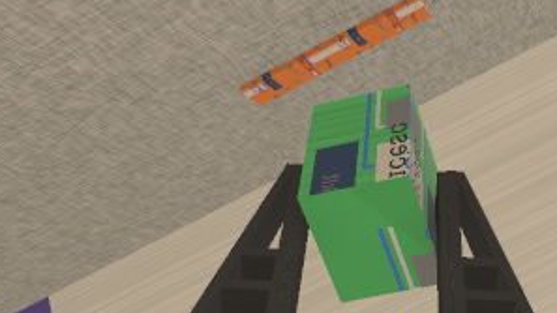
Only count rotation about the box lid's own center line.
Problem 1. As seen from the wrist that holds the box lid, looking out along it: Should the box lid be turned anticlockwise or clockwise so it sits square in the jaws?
clockwise
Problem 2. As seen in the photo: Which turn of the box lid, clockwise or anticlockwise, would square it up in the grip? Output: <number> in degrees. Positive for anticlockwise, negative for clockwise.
-18
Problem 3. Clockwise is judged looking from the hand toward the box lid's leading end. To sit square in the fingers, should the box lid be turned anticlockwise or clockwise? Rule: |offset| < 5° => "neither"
clockwise
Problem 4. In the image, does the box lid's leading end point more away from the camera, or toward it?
away
